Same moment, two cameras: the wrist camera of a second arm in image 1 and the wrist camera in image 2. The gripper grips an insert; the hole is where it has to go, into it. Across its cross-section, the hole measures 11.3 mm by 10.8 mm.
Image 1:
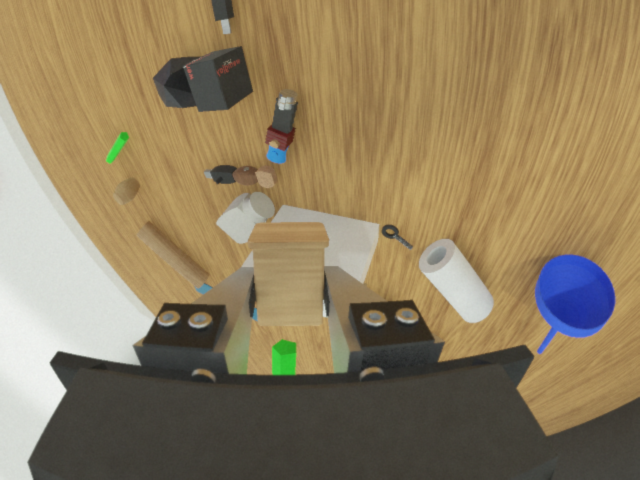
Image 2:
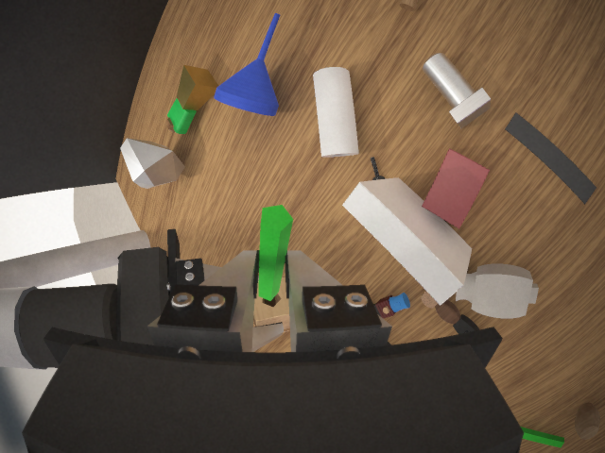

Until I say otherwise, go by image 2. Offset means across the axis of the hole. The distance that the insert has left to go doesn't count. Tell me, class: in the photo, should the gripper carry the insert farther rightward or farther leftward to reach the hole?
It should carry it farther rightward.
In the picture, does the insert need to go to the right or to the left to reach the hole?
It needs to go to the right.
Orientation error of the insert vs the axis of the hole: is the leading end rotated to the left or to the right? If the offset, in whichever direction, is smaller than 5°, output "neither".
neither
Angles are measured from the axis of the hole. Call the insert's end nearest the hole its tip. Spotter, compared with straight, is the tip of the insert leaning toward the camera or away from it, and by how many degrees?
Away from the camera, 3°
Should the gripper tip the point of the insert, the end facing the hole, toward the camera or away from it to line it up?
Toward the camera
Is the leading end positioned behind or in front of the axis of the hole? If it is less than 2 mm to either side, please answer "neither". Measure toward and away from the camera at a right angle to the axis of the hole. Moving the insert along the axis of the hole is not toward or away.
in front
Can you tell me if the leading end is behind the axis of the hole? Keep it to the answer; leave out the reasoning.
no
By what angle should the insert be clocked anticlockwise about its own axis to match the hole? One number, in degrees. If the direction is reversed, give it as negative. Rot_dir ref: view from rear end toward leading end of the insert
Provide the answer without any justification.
-1
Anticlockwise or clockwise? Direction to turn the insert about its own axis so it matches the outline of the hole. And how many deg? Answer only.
clockwise, 1°
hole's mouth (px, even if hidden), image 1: (290, 310)
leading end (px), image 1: (285, 347)
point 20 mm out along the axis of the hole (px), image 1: (291, 349)
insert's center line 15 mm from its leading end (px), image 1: (284, 371)
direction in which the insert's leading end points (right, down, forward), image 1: [0.06, -0.94, -0.33]
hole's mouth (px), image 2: (271, 297)
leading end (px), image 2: (267, 291)
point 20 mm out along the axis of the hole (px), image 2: (270, 283)
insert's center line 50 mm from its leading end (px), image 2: (272, 243)
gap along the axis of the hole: 17.2 mm
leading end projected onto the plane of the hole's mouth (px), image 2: (268, 302)
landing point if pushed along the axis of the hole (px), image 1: (283, 312)
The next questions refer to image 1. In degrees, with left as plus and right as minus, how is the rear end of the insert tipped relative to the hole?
+3°
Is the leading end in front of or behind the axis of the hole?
in front
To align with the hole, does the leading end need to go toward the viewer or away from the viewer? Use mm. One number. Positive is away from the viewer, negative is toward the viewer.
1.8
